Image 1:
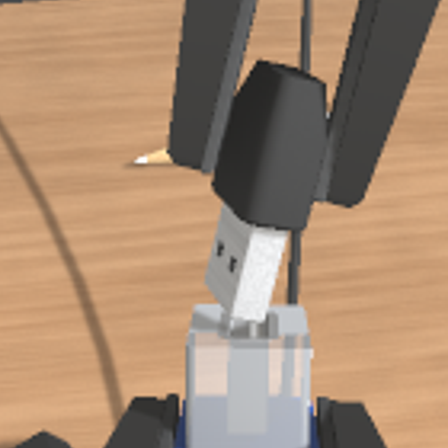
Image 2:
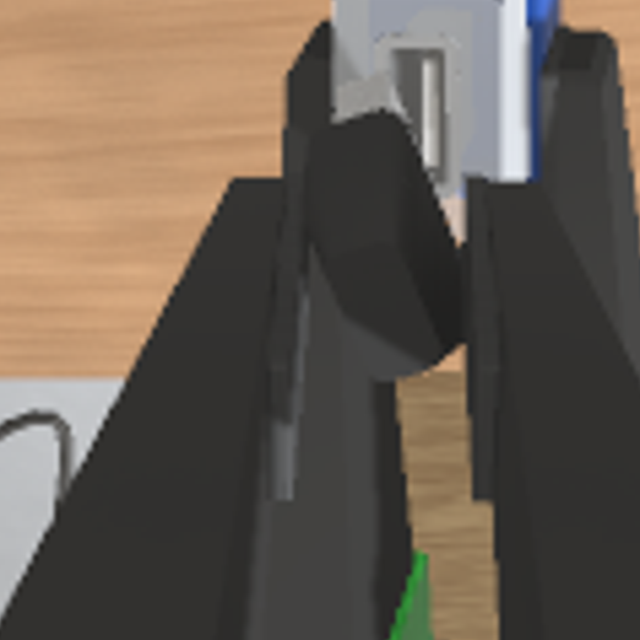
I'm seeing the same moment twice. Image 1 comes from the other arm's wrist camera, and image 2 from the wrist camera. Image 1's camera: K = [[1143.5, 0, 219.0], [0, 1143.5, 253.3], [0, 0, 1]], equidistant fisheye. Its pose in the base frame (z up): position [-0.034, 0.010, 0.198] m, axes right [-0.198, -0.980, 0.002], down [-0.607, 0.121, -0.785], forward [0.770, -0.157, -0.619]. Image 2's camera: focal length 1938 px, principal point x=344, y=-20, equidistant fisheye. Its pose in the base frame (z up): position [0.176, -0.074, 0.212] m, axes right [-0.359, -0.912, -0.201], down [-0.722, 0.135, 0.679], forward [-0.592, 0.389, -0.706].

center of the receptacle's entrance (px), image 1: x=249, y=324
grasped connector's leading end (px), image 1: x=232, y=302
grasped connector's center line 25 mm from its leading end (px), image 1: x=282, y=105
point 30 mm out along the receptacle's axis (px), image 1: x=252, y=80
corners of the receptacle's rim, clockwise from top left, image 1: x=230, y=312, x=268, y=313, x=269, y=337, x=228, y=337
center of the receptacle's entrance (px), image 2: x=418, y=117
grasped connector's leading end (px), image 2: x=386, y=138
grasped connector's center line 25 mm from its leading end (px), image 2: x=385, y=284
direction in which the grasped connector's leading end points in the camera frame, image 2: [0.02, -0.35, 0.94]
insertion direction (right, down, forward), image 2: [0.25, -0.26, 0.93]
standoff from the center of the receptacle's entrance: 3.0 mm
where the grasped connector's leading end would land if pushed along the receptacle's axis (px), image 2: x=394, y=126
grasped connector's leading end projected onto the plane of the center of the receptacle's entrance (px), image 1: x=232, y=326
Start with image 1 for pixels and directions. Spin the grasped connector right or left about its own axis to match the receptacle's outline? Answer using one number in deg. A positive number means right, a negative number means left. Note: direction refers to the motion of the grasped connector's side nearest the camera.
-19
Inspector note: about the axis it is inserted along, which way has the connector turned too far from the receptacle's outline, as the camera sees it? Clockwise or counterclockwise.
counterclockwise
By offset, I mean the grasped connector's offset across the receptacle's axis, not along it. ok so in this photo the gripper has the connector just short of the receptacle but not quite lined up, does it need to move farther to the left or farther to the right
farther to the right
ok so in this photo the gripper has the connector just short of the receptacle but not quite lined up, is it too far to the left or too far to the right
too far to the left
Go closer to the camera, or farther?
Farther.
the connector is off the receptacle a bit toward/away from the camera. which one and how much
toward, 0.9 mm
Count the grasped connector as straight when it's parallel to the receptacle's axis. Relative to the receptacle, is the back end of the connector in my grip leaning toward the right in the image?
Yes
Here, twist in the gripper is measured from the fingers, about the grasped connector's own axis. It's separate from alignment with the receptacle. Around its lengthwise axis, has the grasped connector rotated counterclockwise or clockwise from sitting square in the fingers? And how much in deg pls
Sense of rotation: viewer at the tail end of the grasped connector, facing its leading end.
counterclockwise, 21°
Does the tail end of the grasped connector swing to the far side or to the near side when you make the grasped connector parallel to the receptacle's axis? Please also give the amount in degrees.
far side, 6°
